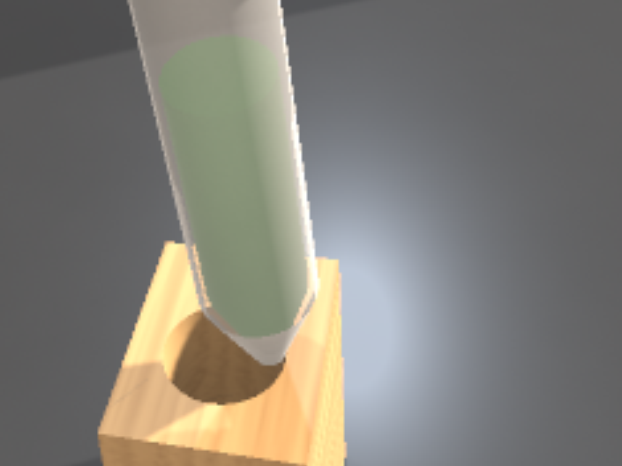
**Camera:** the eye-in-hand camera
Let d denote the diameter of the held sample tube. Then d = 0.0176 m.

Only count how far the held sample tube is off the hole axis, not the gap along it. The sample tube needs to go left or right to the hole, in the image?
Left
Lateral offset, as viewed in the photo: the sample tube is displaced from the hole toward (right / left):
Right
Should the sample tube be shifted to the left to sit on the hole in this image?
Yes
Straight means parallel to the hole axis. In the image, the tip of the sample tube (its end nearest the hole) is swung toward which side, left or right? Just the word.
right
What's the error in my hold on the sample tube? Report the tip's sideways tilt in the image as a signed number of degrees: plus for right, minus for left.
4.2°
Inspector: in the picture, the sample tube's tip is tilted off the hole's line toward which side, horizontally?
Right
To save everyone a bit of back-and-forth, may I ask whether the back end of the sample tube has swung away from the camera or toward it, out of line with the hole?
Toward
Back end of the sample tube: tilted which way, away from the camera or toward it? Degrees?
Toward the camera, 6.2°
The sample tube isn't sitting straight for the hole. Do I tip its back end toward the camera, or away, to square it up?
Away
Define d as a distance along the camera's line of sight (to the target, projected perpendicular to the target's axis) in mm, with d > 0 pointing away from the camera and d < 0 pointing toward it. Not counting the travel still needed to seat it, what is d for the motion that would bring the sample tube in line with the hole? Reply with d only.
1.2
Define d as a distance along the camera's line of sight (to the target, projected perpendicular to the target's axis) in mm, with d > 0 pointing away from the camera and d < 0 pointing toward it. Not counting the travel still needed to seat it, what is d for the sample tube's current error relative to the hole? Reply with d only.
-1.2
